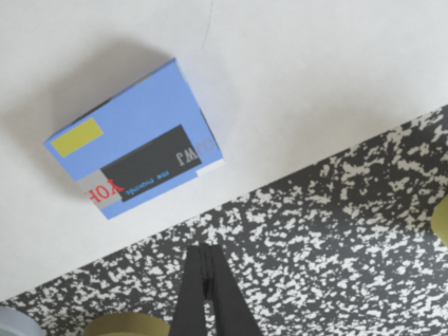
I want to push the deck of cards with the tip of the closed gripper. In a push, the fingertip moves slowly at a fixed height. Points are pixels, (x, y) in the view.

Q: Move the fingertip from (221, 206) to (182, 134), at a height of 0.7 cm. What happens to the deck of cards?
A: It slides, and turns counterclockwise by about 30° (seen from above).
